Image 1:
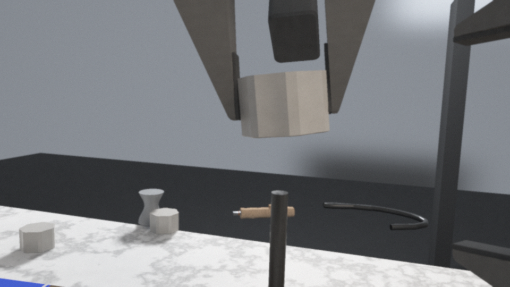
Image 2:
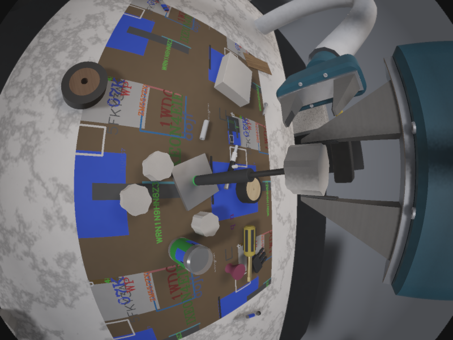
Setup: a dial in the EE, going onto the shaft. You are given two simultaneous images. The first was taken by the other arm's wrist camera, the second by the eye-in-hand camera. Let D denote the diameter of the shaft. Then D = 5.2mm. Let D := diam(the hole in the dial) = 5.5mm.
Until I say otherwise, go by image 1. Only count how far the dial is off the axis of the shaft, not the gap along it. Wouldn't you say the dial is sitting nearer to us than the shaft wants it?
No
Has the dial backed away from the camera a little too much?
Yes
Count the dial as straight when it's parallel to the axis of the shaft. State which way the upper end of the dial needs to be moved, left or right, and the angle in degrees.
Right, 6 degrees
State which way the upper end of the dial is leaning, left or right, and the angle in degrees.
Left, 6 degrees
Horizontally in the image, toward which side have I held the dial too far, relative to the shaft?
The right.
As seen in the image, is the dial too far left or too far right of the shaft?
Too far right
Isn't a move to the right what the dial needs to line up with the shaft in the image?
No
